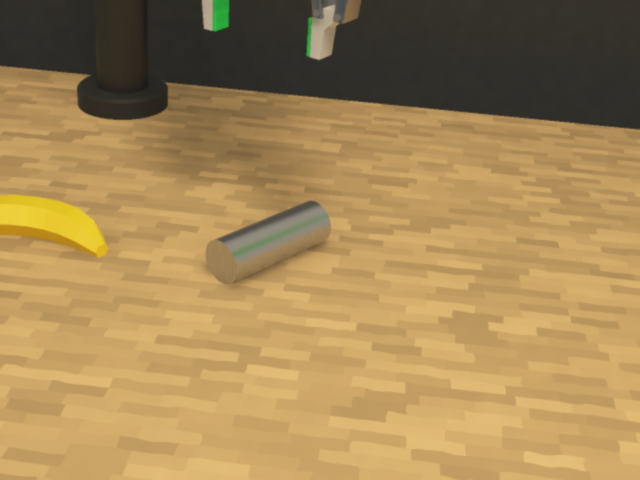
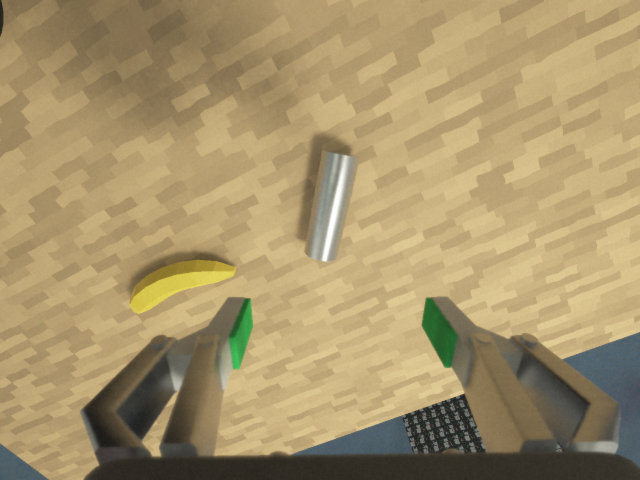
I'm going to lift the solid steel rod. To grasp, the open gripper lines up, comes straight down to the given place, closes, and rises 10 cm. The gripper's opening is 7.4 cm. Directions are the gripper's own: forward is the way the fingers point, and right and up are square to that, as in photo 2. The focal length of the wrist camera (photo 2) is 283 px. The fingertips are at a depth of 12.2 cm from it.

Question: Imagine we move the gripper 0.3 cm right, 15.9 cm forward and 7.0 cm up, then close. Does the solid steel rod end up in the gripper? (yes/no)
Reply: no

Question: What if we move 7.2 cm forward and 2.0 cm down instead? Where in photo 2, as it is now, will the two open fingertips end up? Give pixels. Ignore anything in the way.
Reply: [276, 274] and [382, 274]

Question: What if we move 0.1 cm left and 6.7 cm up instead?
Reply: [233, 148] and [445, 149]
